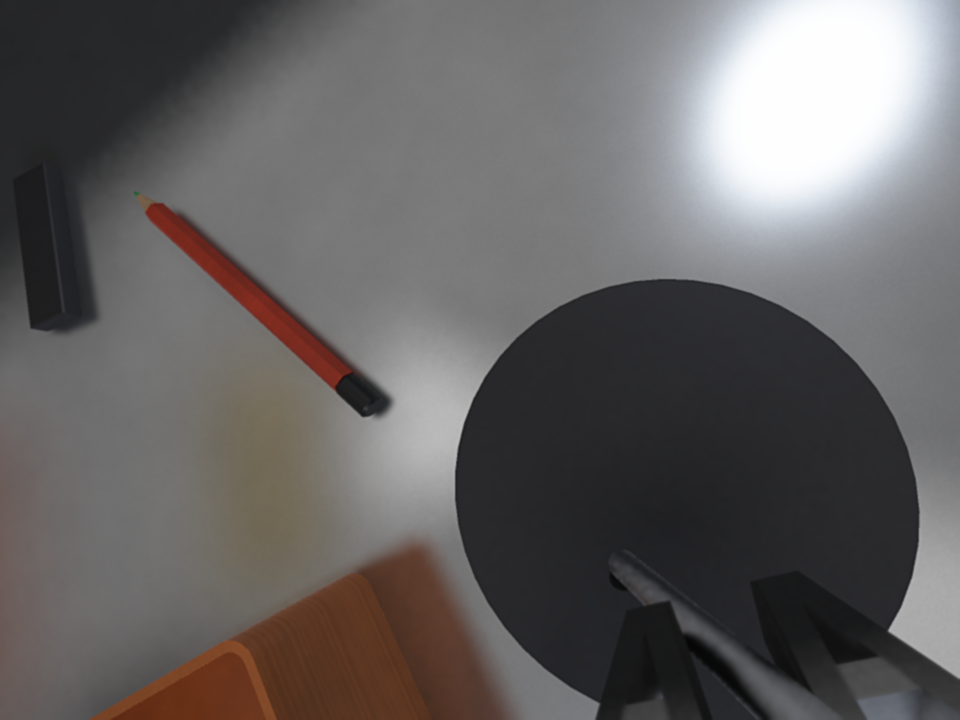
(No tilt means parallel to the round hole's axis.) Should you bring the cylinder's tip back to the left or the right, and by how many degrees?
The right, 18°
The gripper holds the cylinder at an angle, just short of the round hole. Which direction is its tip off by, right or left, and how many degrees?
Left, 18 degrees
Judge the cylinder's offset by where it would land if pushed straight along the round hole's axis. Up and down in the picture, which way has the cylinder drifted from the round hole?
Up
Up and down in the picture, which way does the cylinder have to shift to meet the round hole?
Down
